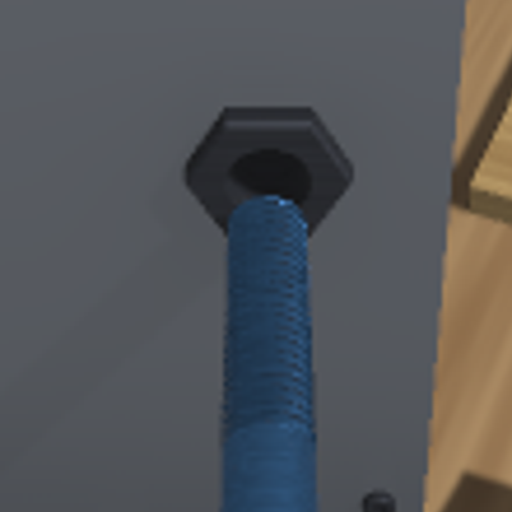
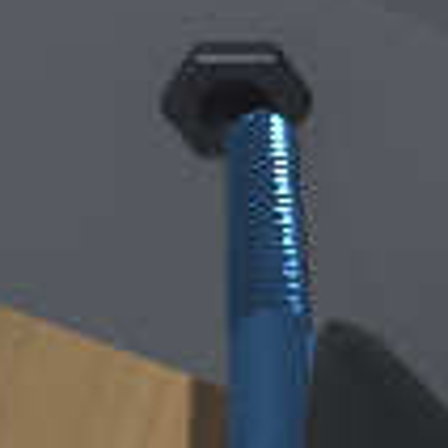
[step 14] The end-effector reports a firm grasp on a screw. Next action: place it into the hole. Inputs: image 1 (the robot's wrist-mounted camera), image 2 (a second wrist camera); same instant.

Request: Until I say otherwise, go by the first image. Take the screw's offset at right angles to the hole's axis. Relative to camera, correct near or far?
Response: Near
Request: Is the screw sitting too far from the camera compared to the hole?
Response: Yes
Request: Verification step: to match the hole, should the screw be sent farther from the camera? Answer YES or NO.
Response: NO
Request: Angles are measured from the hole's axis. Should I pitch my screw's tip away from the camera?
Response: Yes.
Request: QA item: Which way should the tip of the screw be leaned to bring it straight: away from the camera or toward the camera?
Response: The tip should be leaned 2.2° away from the camera.
